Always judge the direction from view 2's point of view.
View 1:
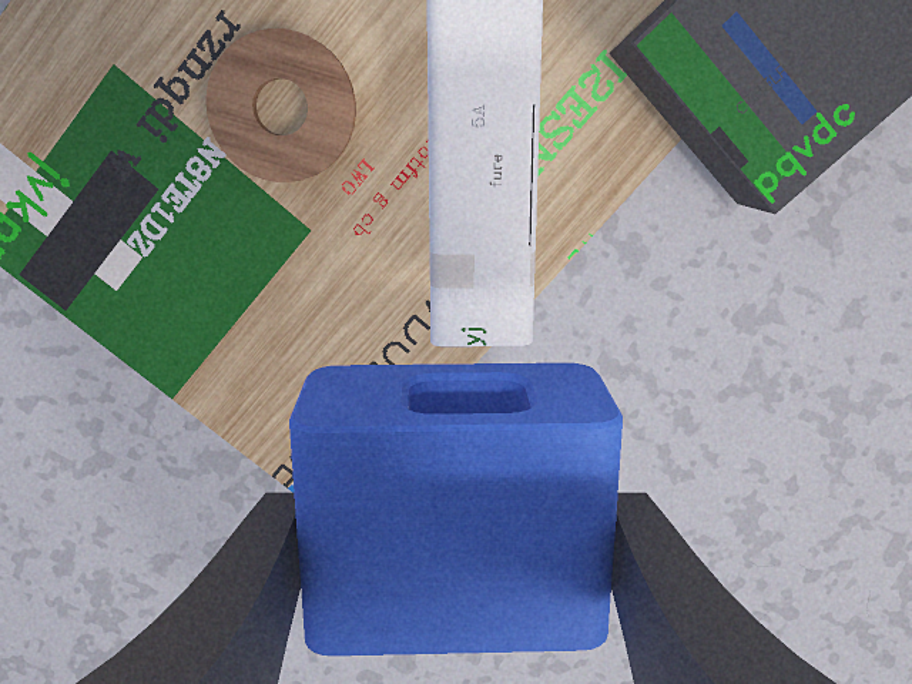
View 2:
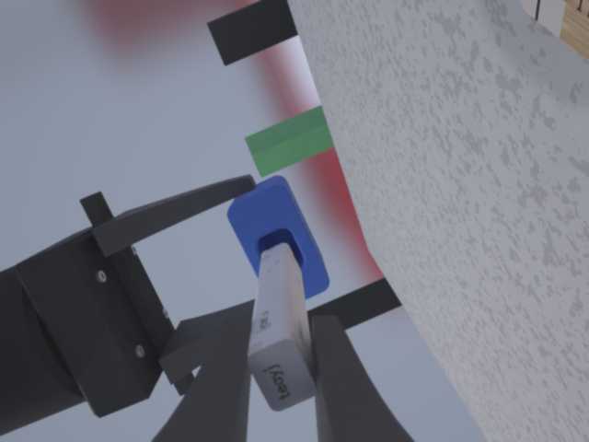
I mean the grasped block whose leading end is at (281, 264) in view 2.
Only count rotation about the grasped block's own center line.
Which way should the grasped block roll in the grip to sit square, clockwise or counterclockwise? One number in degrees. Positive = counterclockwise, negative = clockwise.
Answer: -25
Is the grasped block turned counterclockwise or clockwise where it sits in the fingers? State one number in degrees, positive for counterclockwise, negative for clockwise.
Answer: 25
